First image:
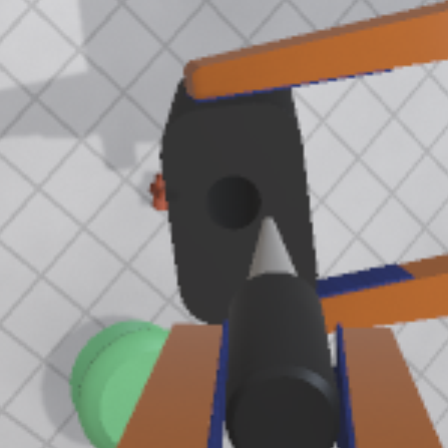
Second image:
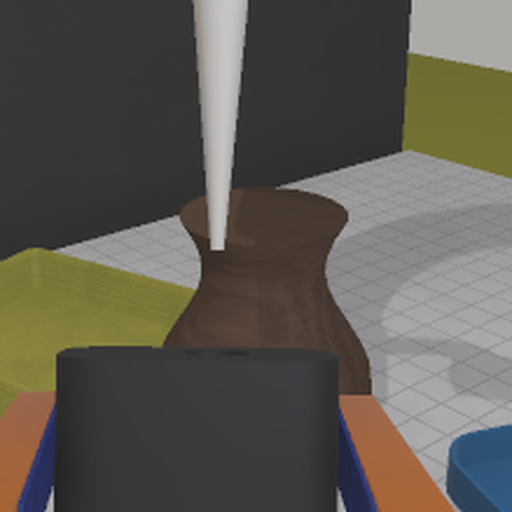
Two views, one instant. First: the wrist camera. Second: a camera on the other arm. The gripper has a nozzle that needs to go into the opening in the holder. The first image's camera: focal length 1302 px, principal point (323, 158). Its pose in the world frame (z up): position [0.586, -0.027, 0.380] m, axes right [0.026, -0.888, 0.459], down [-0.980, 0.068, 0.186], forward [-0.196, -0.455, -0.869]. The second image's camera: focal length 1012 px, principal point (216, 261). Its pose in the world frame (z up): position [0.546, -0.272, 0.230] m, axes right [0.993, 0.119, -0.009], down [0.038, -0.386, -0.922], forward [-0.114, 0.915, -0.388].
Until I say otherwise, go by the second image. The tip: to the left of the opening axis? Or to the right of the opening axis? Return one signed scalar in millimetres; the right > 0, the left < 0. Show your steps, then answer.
Tip at (217, 250), opening at (216, 352)
Gap along the axis ≈ 16.5 mm
Pushed straight in, it lands at (215, 355)
Its miss has a component of 0.7 px to the left
Scale that way ≈ 6.26 px/mm
Offset = 0.7 / 6.26 = 0.1 mm
Final answer: -0.1
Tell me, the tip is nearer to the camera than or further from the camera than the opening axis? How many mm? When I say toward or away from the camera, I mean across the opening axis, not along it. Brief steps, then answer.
The second image: tip at (217, 250), opening at (216, 352)
The first image: tip at (268, 223), opening at (233, 202)
Let g be the gap along the axis, d the offset away from the second image's camera, and s the offset to the right in the second image
s ≈ -0.1 mm
In the second image it looks 16.0 mm out along the axis: 1.0 g + 0.07 d = 16.0
In the first image it looks 6.5 mm across the axis (right is positive): -0.99 d - 0.12 s = 6.5
Solving: g = 16.5 mm, d = -6.6 mm
Final answer: 6.6 mm nearer
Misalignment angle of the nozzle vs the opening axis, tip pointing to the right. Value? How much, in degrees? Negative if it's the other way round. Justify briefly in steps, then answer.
Tip at (217, 250)
30 mm back along its center line: (219, 59)
If it were straight, that would be at (219, 59)
The difference has a component of 0.1 px to the right
At about 6.35 px/mm, that's 0.1 / 6.35 = 0.0 mm
Its rear end leans asin(0.0 / 30) = 0° that way
Final answer: 0
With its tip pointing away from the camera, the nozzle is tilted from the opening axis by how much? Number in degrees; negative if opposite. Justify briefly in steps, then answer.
If it were straight, the nozzle would be seen about 92° from end-on
It's seen about 92° from end-on
Its rear end leans 92 - 92 = 0°
Final answer: 0
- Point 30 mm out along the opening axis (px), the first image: (232, 247)
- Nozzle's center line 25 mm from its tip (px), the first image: (271, 264)
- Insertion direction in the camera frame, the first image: [-0.06, -0.22, 0.97]
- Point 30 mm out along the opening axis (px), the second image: (219, 169)
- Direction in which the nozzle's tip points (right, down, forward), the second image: [-0.01, 1.00, -0.02]
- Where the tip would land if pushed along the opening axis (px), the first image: (266, 200)
